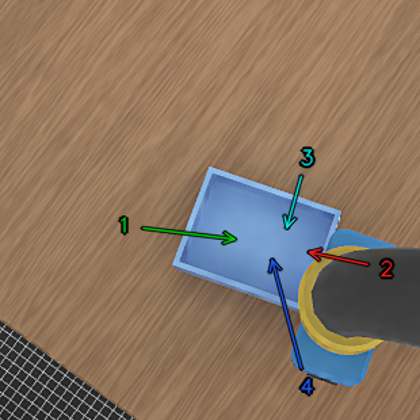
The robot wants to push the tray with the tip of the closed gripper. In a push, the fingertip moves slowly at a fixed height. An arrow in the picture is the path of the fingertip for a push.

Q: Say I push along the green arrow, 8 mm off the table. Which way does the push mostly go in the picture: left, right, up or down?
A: right

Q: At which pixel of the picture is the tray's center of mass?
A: (258, 241)

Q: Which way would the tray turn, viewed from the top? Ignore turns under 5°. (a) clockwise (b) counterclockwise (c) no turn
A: c
